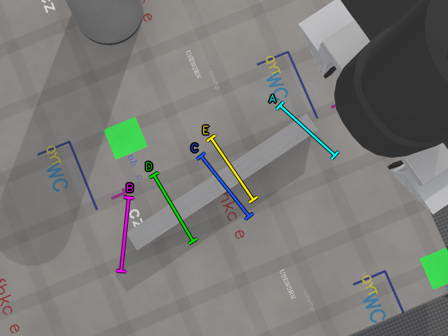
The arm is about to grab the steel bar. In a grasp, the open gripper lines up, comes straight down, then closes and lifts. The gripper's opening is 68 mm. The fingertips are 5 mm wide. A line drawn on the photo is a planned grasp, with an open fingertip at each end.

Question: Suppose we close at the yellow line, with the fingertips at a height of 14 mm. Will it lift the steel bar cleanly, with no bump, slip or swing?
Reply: Yes.
